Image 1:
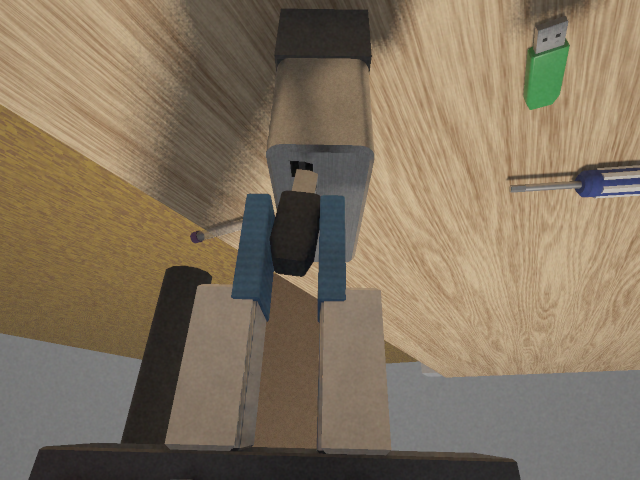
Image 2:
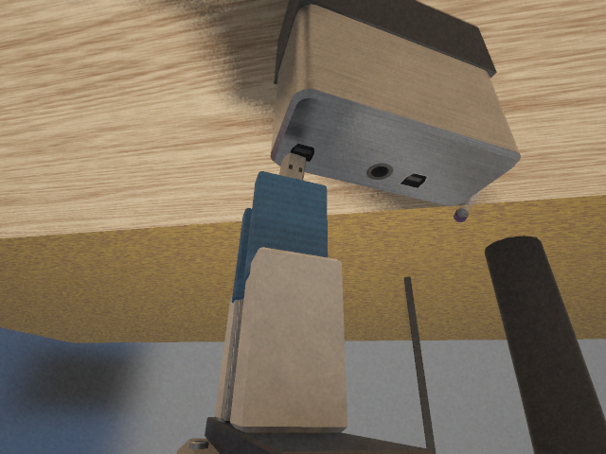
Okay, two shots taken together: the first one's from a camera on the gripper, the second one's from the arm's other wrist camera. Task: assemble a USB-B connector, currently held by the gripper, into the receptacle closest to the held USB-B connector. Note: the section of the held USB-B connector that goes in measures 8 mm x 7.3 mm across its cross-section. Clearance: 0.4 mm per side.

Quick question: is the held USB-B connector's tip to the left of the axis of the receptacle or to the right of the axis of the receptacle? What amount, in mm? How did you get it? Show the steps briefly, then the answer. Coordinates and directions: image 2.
Tip at [295, 160], receptacle at [302, 152]
Gap along the axis ≈ 6.8 mm
Pushed straight in, it lands at [295, 145]
Its miss has a component of 7.1 px to the left
Scale that way ≈ 2.72 px/mm
Offset = 7.1 / 2.72 = 2.6 mm
Answer: left, 2.6 mm

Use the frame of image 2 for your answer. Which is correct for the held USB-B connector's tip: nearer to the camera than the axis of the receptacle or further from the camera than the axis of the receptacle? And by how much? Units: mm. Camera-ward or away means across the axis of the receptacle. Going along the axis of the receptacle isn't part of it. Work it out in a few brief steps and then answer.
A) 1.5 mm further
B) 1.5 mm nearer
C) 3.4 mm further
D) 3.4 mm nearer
Image 2: tip at [295, 160], receptacle at [302, 152]
Image 1: tip at [307, 178], receptacle at [301, 169]
Let g be the gap along the axis, d the offset away from image 2's camera, and s the offset to the right in image 2
s ≈ -2.6 mm
In image 2 it looks 2.8 mm out along the axis: 0.75 g + 0.67 d + 0.01 s = 2.8
In image 1 it looks 2.2 mm across the axis (right is positive): -0.93 d + 0.37 s = 2.2
Solving: g = 6.8 mm, d = -3.4 mm
Answer: D

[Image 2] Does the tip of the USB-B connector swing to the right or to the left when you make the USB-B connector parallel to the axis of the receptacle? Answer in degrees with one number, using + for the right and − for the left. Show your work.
Tip at [295, 160]
10 mm back along its center line: [290, 184]
If it were straight, that would be at [294, 183]
The difference has a component of 3.5 px to the left
At about 2.95 px/mm, that's 3.5 / 2.95 = 1.2 mm
Its tail end leans asin(1.2 / 10) = 7° that way, so its tip points to the right
Answer: -7
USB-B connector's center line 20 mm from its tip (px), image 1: [298, 224]
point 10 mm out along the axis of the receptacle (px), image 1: [300, 191]
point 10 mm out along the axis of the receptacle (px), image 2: [301, 173]
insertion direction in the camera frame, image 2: [0.02, -0.88, 0.48]
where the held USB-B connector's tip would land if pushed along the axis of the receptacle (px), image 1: [308, 163]

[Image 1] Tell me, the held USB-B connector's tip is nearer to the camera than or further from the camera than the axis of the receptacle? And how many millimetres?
nearer, 3.7 mm
